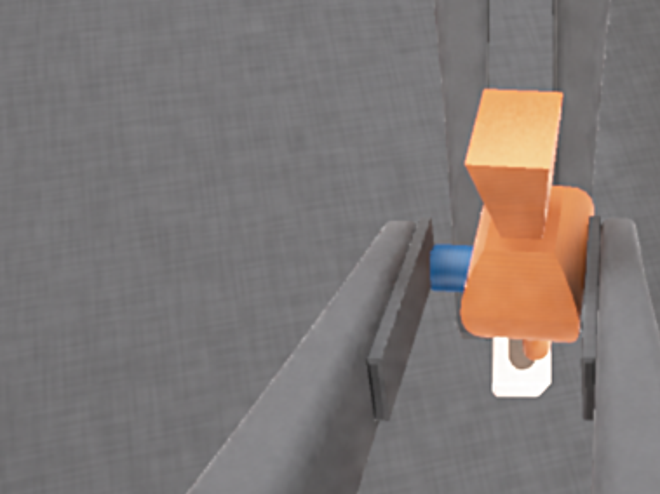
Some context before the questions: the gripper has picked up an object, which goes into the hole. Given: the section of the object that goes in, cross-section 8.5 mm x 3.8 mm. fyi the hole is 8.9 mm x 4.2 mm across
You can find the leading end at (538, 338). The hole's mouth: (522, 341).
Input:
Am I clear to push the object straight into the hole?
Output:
Not yet. Tilt the object's rear end 6.0° right and 30.7° toward the bottom of the picture, pivoting on its leading end. Twist it 7.0° counterclockwise, as seen from its rear end. Move the object 2.3 mm left. Then push it straight in.

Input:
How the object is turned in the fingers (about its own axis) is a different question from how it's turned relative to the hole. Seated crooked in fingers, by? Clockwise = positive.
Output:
+4.9°

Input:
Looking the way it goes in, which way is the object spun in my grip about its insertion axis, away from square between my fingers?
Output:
Clockwise

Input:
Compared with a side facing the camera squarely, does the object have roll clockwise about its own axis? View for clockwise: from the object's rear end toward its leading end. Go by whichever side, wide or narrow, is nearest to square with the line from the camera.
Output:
Yes

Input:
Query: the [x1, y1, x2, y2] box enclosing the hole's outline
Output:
[508, 312, 536, 370]

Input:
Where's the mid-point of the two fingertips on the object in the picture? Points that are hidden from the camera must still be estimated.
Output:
(511, 242)

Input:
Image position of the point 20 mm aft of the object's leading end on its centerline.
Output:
(529, 250)

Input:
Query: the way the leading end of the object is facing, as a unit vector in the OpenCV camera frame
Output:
[0.03, 0.68, 0.73]

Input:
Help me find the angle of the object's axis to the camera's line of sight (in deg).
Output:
36.2°

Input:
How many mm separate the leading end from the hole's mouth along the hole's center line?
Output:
Can't tell exactly from nearly end-on: about 0 to 11 mm. A side view would help.

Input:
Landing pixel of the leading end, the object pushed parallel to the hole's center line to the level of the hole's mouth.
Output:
(537, 341)
